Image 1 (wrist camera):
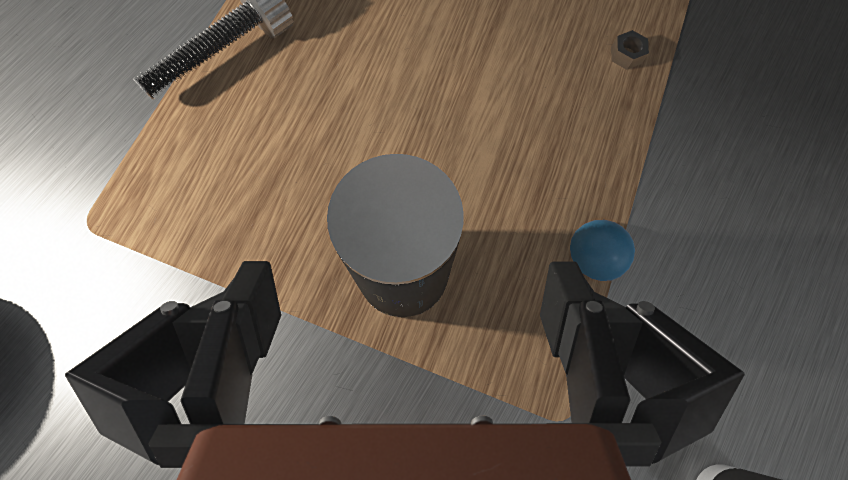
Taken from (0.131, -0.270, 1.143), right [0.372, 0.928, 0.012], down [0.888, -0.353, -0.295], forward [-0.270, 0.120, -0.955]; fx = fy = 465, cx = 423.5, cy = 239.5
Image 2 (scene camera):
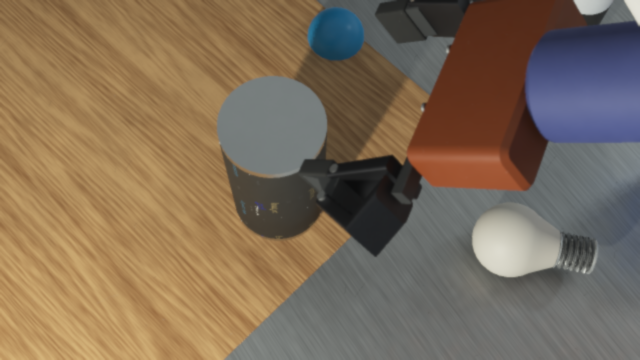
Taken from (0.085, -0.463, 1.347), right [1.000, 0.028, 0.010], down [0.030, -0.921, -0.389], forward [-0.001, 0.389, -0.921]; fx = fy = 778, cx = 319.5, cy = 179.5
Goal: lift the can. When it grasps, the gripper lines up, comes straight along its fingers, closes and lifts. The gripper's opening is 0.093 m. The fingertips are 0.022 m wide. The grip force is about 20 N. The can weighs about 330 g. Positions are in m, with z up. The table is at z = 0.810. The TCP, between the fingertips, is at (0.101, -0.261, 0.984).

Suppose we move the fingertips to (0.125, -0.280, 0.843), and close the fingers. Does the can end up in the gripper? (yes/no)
no
